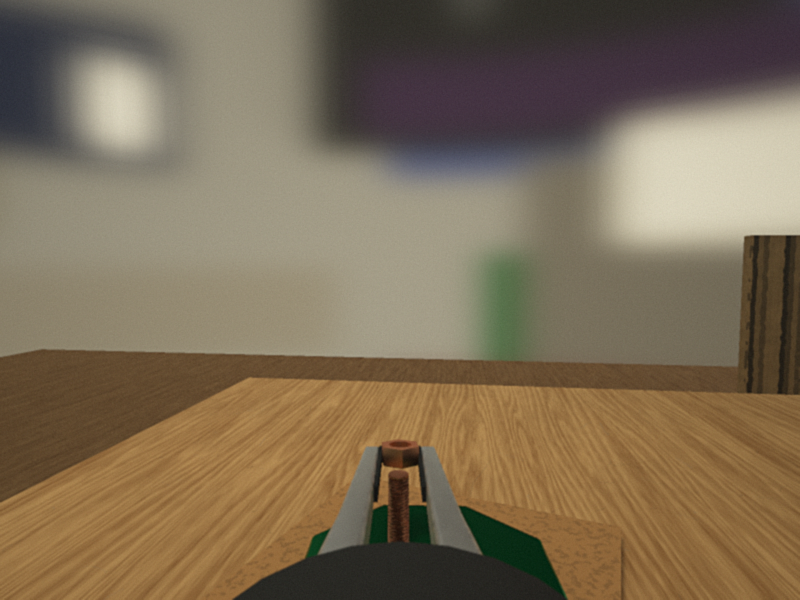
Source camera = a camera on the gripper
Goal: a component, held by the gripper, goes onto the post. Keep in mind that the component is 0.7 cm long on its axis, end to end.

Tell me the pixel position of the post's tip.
(398, 473)
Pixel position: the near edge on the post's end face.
(398, 478)
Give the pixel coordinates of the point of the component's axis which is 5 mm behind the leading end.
(400, 449)
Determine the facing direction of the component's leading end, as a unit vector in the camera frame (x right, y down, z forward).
[-0.01, 1.00, -0.02]
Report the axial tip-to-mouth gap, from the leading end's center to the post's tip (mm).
5 mm
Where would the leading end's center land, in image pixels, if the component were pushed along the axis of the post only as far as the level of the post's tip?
(400, 475)
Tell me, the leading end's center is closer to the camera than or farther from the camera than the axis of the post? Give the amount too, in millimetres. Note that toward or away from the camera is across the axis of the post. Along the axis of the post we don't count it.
Closer, 1 mm
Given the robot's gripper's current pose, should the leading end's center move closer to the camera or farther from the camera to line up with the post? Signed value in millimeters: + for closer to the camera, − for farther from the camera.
-1
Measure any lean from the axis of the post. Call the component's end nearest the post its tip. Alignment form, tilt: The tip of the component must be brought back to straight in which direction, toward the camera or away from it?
The tip must be brought back 5° away from the camera.
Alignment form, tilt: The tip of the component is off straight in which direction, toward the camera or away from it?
The tip is off straight by 5° toward the camera.
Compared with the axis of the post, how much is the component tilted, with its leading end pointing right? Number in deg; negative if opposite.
0
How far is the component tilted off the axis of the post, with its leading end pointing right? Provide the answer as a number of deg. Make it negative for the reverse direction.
0
